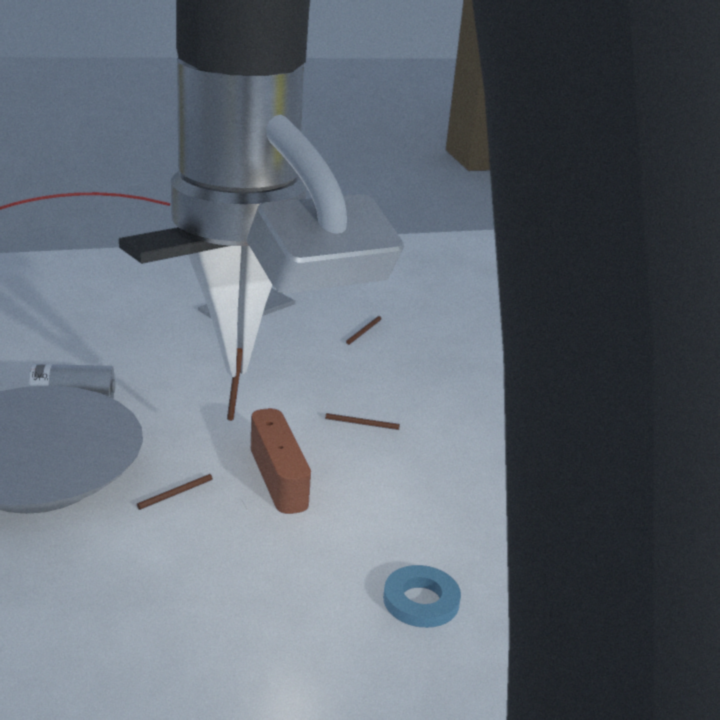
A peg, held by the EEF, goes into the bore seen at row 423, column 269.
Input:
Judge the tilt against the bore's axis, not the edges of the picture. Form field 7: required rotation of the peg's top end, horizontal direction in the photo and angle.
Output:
Left, 5°
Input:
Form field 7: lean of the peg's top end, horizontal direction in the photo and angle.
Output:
Right, 5°
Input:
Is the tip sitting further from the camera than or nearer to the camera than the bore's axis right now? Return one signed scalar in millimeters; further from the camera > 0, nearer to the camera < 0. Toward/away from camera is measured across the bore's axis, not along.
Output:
-13.4
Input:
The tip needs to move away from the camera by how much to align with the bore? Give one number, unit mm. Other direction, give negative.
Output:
13.4
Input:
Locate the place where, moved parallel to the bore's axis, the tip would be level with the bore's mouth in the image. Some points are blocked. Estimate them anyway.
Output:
(230, 434)
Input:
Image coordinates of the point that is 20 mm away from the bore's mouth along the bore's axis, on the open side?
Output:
(270, 394)
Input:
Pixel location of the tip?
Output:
(230, 418)
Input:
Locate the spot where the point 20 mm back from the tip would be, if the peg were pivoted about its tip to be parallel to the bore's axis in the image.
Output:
(230, 389)
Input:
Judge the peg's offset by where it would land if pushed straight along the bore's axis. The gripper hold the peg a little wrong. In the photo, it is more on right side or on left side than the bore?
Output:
Left side
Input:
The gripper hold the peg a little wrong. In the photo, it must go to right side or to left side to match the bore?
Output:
Right side
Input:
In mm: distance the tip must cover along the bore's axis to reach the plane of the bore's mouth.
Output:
11.1 mm
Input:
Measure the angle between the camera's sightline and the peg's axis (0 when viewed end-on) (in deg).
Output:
52°
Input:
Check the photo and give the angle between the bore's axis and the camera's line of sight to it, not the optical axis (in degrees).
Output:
57°
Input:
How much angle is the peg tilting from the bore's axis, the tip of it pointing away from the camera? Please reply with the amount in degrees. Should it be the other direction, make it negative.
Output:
5
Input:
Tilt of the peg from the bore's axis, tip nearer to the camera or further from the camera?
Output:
Further
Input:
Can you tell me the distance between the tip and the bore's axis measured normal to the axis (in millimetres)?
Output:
26.5 mm
